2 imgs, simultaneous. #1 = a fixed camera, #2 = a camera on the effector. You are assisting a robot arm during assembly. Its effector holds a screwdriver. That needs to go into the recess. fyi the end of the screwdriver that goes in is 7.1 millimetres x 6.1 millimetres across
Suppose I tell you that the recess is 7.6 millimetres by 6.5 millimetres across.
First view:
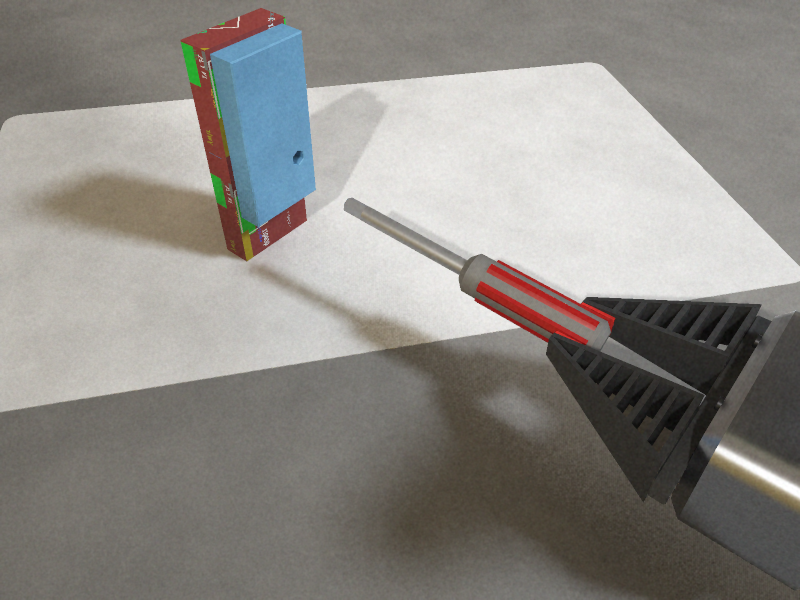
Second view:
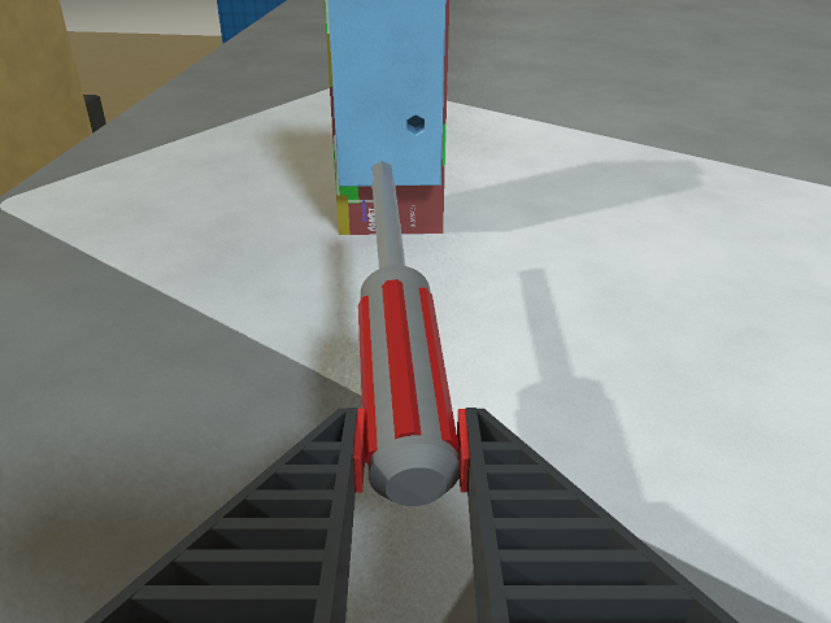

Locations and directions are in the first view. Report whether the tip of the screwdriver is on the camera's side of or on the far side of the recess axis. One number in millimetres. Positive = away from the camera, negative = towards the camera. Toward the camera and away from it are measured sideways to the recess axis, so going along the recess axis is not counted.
-9
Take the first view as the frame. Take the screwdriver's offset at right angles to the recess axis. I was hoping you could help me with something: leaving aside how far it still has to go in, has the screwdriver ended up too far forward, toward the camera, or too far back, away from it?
forward
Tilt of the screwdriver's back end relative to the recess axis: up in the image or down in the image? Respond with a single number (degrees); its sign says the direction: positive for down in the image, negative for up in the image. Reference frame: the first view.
1.6
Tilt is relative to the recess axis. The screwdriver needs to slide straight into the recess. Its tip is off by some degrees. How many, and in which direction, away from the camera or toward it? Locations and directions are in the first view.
6.3 degrees, toward the camera.
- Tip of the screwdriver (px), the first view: [347, 203]
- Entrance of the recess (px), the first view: [298, 157]
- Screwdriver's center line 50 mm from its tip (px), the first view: [441, 255]
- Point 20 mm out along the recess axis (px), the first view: [329, 173]
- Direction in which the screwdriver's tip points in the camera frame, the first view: [-0.81, -0.48, 0.33]
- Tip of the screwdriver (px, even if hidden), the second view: [381, 169]
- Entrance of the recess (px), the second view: [415, 125]
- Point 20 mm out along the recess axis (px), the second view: [417, 144]
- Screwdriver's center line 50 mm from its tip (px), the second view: [391, 259]
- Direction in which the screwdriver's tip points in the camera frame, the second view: [-0.08, -0.62, 0.78]
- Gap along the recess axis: 42 mm
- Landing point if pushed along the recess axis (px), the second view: [382, 125]
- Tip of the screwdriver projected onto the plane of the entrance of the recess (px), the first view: [280, 168]
